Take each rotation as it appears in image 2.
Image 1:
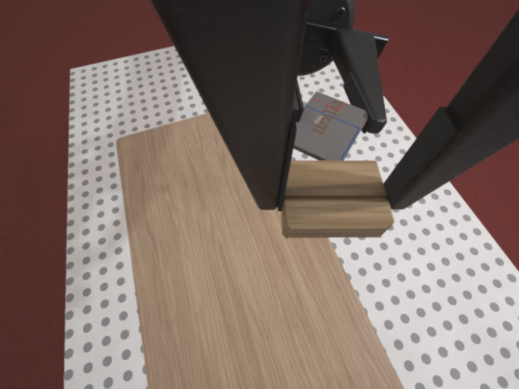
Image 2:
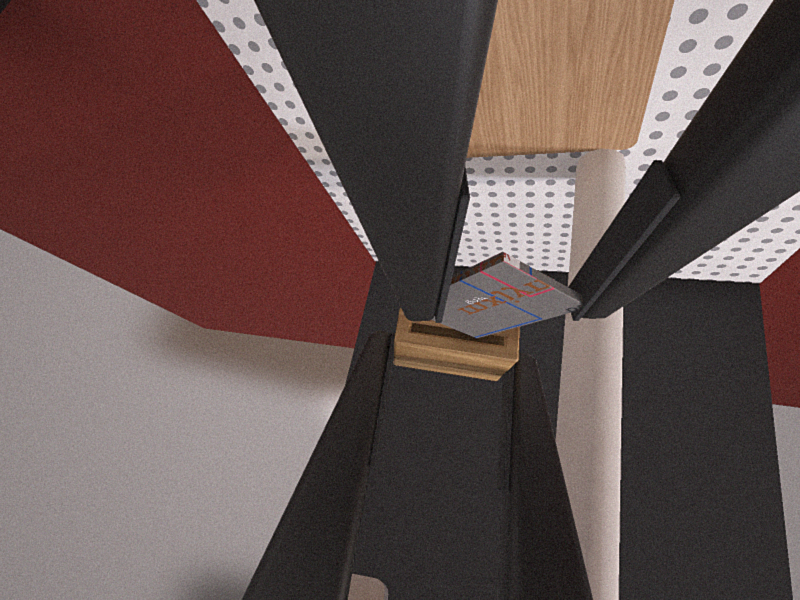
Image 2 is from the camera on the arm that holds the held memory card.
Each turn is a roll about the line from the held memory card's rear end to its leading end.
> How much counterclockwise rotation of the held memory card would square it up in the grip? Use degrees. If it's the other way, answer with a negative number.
12
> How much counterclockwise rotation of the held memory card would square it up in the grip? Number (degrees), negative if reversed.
12
